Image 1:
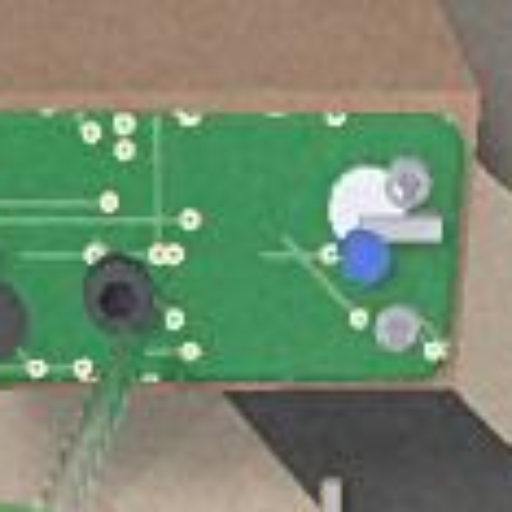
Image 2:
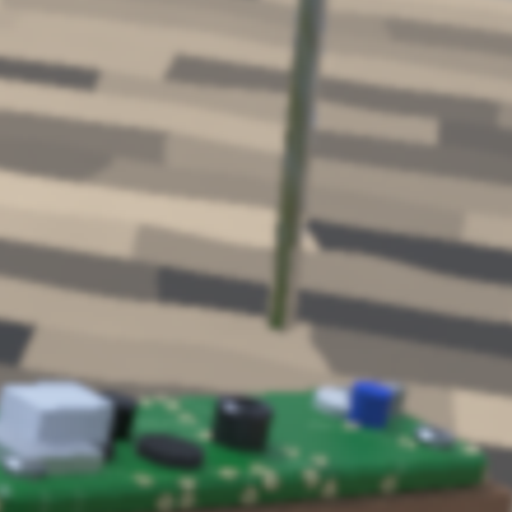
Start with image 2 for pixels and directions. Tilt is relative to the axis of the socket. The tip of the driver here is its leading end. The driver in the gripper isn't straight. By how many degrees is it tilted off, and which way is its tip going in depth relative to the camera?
6°, tip away from the camera
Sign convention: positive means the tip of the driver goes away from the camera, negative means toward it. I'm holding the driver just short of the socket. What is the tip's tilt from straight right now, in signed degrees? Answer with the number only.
6
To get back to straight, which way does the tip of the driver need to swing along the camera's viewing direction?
Toward the camera
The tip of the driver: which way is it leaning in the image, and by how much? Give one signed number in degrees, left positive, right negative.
-6°
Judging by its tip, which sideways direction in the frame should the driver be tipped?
Left
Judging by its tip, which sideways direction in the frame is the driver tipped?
Right
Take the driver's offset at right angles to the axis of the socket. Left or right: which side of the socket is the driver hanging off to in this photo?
right
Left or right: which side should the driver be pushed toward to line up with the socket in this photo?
left
